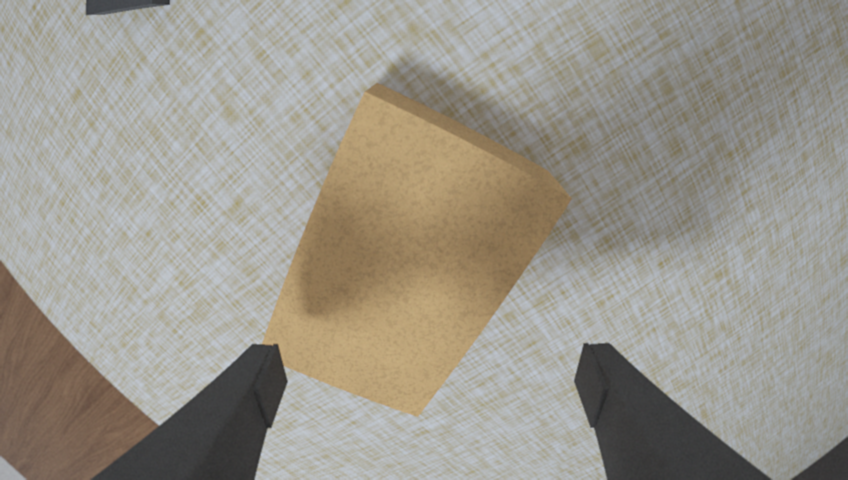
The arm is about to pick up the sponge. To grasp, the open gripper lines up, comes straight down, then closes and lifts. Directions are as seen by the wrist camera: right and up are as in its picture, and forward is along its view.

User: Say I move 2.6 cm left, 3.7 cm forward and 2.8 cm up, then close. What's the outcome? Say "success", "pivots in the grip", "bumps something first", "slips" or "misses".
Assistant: bumps something first

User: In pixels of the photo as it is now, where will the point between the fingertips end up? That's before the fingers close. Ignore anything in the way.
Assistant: (357, 260)

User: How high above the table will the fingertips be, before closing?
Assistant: 0.9 cm

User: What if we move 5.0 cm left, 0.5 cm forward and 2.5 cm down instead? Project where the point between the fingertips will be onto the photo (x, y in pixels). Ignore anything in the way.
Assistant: (273, 430)

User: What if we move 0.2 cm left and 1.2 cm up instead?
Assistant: (423, 327)

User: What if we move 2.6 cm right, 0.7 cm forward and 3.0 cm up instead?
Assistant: (518, 258)

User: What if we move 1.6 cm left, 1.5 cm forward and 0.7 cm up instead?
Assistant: (380, 331)

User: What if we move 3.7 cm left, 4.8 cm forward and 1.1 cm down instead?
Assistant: (335, 357)

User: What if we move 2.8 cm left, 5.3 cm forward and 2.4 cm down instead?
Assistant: (361, 383)

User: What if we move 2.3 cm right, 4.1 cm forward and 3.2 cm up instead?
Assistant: (490, 251)
